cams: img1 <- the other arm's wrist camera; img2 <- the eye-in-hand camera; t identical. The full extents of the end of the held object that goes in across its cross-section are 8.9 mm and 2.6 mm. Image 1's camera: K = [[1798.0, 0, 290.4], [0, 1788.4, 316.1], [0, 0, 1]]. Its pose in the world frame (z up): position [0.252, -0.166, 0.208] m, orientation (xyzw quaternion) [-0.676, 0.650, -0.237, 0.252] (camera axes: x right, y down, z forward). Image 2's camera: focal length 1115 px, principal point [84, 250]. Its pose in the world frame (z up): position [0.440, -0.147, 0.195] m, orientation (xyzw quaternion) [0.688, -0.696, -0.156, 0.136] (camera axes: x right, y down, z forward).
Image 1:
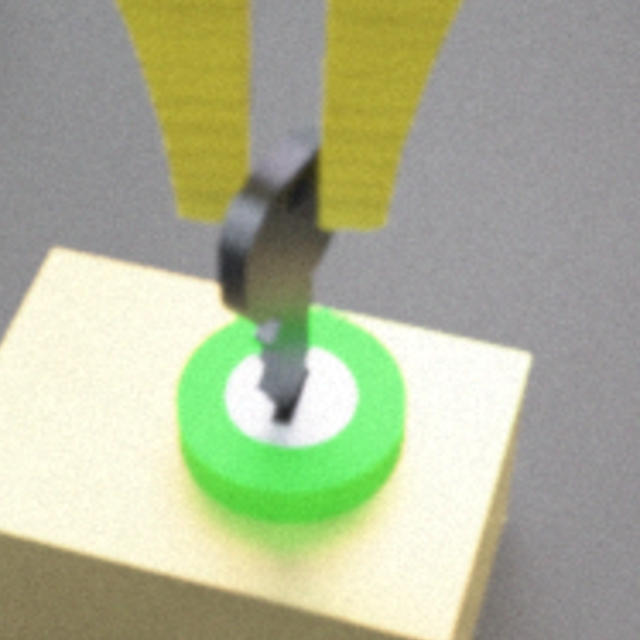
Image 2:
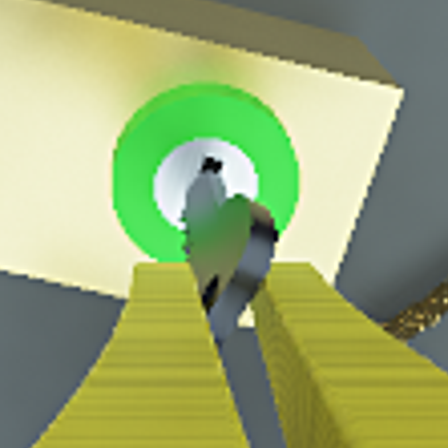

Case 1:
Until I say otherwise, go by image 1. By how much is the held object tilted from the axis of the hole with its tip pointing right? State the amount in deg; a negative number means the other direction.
-1
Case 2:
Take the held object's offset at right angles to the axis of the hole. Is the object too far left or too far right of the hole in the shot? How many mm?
Left, 1.3 mm
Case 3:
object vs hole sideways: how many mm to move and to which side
1.3 mm, right
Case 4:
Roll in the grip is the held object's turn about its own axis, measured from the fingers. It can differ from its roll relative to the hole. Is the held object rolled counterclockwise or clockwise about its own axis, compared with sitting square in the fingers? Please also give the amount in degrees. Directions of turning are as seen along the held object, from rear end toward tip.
Clockwise, 29°
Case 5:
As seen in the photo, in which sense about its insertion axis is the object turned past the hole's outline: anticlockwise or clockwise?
clockwise
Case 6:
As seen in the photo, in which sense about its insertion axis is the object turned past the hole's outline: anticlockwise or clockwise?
clockwise
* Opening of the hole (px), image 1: [291, 395]
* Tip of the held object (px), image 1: [280, 397]
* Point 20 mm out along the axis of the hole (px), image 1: [289, 283]
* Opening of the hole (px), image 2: [205, 187]
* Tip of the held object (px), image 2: [197, 191]
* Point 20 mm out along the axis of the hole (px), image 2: [216, 241]
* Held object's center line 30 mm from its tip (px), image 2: [218, 277]
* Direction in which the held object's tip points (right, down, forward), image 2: [0.01, -0.40, 0.92]
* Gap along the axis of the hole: 0.2 mm
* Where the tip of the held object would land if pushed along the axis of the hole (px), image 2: [197, 190]
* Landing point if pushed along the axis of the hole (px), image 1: [280, 398]
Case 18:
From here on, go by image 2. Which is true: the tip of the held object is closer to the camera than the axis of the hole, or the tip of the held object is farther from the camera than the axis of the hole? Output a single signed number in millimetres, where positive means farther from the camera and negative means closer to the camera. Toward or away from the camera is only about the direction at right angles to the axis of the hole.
+0.3
